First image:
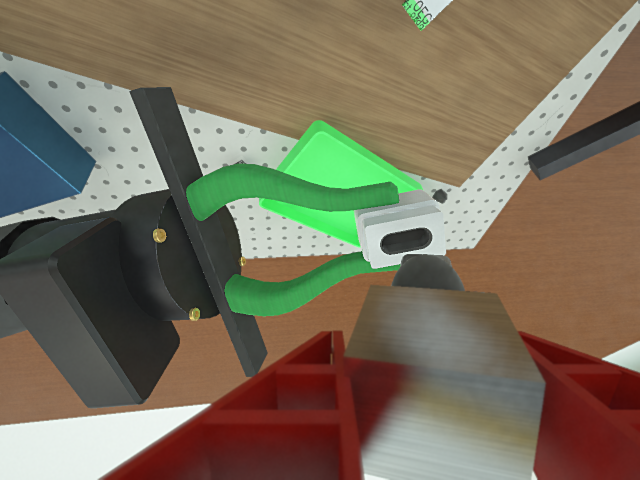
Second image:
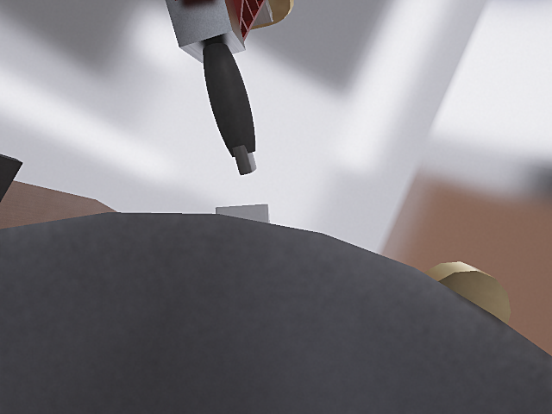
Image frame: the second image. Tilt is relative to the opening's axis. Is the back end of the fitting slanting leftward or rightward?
It slants leftward.
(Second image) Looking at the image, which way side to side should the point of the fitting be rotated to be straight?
Left
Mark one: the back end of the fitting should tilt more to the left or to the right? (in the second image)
right
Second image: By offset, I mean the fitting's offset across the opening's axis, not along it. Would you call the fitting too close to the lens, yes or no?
No
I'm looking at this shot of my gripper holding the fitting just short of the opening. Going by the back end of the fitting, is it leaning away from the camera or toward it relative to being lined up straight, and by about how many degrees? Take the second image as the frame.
Toward the camera, 14.2°
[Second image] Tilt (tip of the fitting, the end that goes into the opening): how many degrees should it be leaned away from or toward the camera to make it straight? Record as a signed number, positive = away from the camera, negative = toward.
-14.2°
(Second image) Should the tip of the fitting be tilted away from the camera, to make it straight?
No
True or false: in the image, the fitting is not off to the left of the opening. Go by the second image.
True
